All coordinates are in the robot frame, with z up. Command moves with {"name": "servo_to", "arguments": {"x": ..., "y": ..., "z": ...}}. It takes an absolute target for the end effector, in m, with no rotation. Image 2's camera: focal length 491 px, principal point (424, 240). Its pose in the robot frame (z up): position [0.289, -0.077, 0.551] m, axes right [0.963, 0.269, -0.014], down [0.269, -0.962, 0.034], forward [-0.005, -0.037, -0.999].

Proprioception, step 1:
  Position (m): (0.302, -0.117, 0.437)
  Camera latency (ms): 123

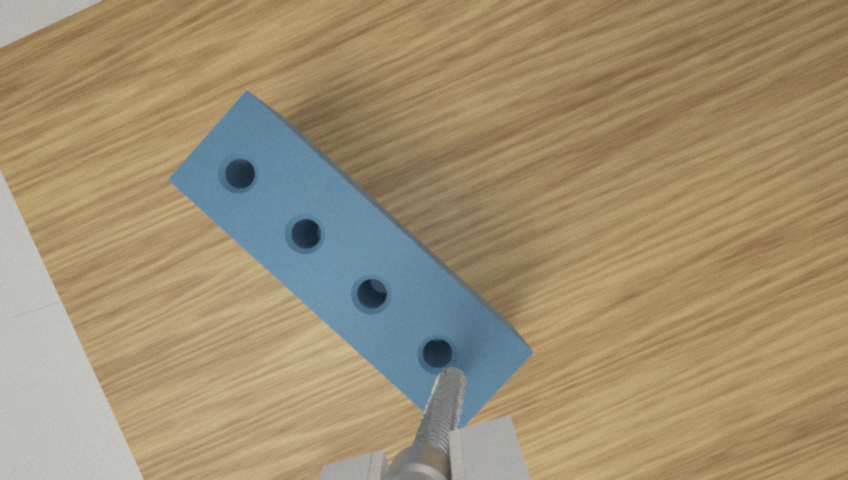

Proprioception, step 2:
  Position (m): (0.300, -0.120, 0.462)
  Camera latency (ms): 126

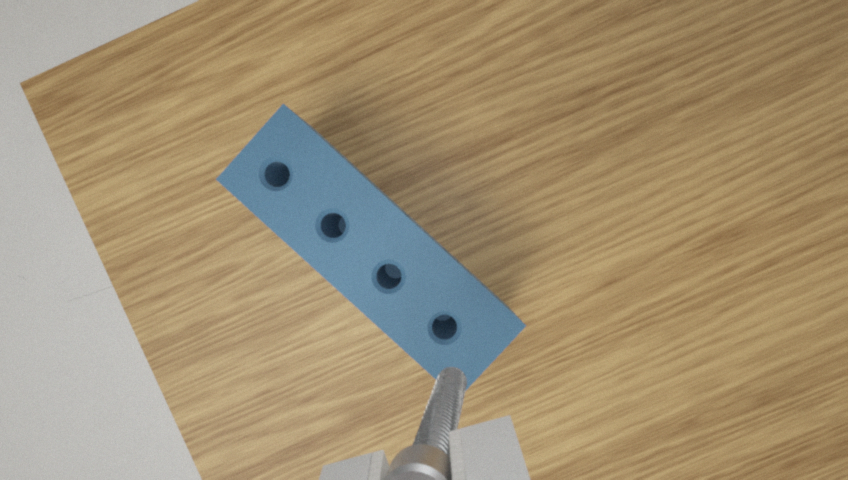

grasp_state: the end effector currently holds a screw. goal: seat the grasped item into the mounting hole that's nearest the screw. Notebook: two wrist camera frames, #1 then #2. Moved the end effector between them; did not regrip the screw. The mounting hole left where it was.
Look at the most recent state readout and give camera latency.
126 ms
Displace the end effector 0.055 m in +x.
{"name": "servo_to", "arguments": {"x": 0.355, "y": -0.120, "z": 0.462}}
